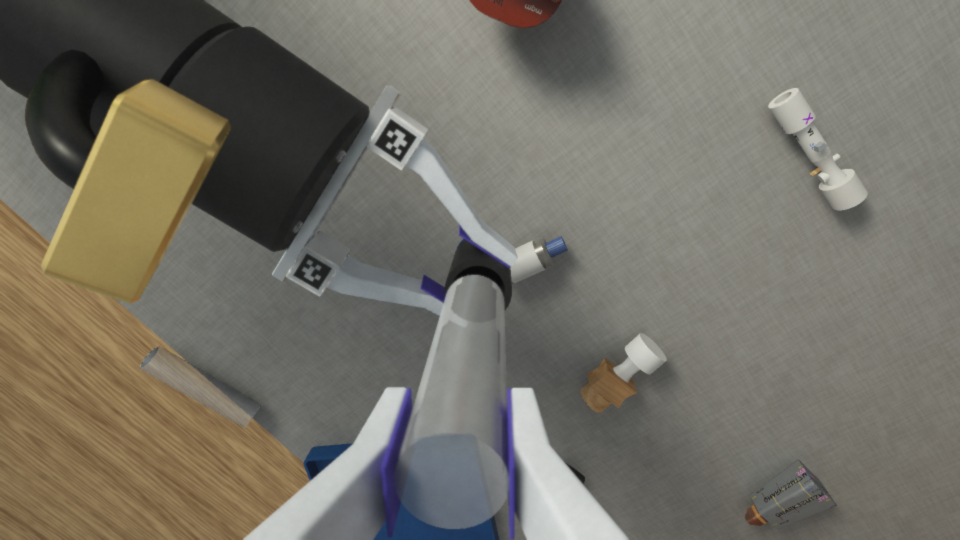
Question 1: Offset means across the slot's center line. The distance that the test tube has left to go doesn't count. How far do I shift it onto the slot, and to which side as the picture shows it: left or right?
0.9 mm to the right

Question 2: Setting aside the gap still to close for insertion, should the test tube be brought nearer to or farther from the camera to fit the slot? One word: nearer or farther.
farther

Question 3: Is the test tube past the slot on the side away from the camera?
No
